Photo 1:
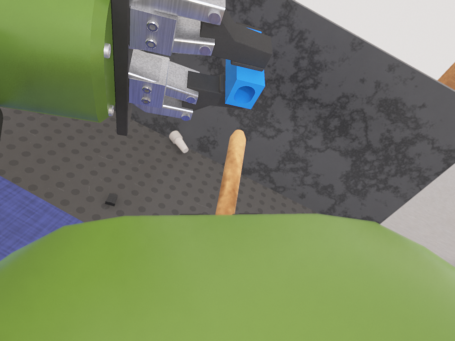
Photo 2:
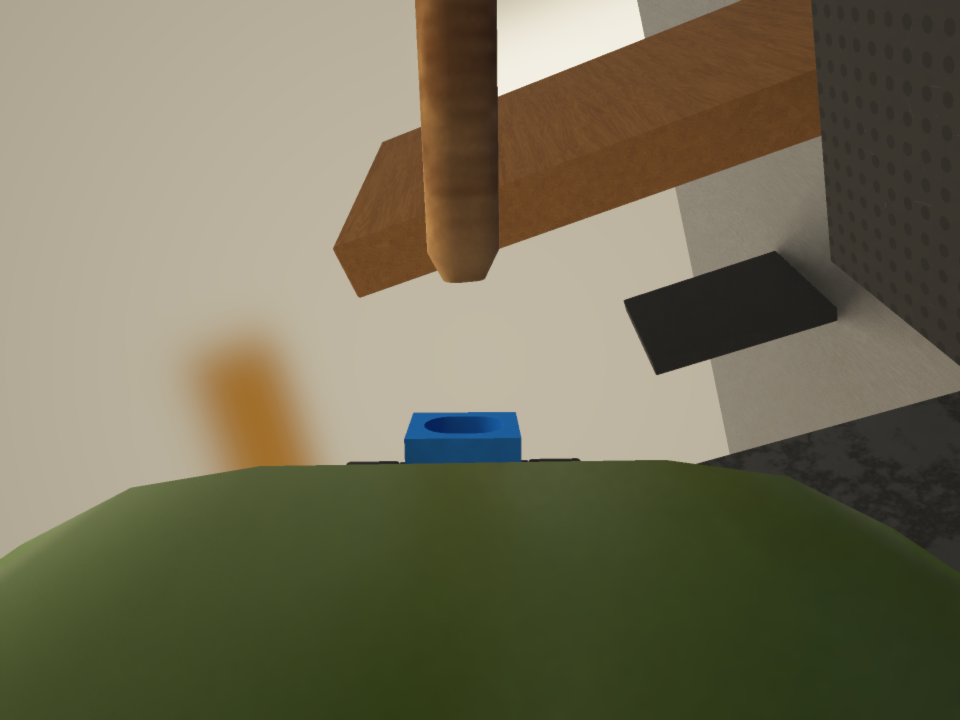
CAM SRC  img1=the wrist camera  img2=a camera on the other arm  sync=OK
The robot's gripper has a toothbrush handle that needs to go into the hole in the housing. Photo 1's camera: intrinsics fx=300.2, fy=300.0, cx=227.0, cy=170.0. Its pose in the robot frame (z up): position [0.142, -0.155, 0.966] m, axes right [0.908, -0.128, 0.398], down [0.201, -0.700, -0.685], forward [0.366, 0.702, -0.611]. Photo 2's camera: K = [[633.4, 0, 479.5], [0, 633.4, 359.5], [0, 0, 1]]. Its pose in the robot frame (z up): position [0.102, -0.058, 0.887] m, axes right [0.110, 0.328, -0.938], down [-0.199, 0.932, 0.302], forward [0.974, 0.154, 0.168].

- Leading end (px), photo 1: [238, 134]
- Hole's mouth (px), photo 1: [244, 95]
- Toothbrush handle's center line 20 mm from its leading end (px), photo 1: [232, 174]
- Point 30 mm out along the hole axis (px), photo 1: [245, 150]
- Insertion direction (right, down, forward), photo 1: [0.01, -0.88, 0.47]
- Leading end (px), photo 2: [464, 279]
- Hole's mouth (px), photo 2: [463, 424]
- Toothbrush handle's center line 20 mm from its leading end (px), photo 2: [459, 127]
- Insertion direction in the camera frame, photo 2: [0.01, 0.98, 0.20]
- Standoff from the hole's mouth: 2.22 cm
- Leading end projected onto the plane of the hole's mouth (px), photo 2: [465, 430]
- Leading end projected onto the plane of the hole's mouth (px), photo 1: [238, 94]
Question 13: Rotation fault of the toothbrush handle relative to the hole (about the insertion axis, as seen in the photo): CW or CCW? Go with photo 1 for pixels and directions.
CCW
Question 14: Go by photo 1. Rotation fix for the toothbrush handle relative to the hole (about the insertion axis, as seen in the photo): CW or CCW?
CW
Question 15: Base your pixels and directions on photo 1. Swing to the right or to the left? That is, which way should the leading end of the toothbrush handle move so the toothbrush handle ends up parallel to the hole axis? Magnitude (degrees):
8 degrees left
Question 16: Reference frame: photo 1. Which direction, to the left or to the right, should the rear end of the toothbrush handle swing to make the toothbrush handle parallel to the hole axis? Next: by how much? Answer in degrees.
8 degrees right
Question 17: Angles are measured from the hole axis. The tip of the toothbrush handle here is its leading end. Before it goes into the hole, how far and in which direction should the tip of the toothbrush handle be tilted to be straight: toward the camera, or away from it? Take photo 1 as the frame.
4° toward the camera
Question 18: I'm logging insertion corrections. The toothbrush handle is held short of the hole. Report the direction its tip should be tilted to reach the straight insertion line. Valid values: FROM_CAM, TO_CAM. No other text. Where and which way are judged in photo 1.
TO_CAM
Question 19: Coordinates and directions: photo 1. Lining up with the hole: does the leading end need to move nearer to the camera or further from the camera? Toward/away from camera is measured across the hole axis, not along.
Further
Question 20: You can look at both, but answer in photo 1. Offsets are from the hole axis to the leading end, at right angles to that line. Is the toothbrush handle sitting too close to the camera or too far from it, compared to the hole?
Too close
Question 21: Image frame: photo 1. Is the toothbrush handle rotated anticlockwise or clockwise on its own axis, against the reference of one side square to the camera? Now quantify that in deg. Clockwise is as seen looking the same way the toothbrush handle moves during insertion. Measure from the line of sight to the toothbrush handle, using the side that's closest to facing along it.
3 degrees anticlockwise
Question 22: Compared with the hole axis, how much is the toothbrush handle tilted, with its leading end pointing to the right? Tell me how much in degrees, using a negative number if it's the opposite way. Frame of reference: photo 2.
1
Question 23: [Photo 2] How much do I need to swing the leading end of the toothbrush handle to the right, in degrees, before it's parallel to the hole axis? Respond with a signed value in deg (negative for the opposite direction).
-1
